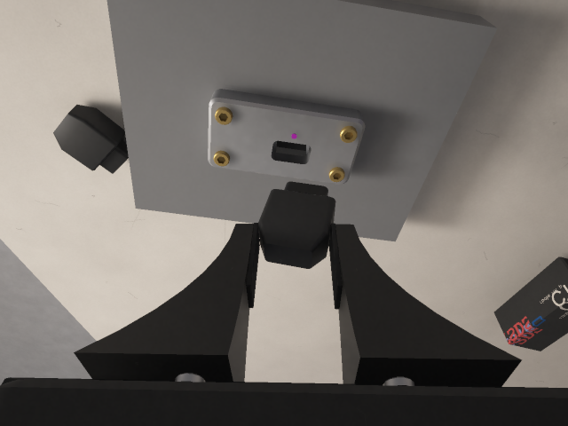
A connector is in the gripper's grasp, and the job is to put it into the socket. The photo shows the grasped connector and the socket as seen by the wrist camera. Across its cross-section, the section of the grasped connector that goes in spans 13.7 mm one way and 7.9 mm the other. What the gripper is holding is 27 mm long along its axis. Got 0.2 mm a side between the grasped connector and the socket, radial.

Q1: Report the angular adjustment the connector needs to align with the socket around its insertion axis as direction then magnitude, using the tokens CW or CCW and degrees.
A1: CW 9
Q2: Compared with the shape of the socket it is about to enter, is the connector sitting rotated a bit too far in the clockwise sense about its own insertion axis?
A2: No
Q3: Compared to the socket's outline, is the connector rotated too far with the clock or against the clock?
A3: against
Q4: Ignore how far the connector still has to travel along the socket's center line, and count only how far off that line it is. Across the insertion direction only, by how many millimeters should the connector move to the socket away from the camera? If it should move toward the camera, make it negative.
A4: -0.9 mm
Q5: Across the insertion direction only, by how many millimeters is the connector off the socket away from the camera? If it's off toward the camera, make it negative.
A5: +0.9 mm
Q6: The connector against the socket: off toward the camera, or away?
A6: away
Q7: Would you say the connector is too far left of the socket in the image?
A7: No
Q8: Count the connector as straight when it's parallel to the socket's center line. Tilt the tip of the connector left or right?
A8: Left
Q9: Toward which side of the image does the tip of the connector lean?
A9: Right
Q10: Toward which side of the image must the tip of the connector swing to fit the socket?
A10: Left
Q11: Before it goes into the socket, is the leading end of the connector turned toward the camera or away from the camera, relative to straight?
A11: toward
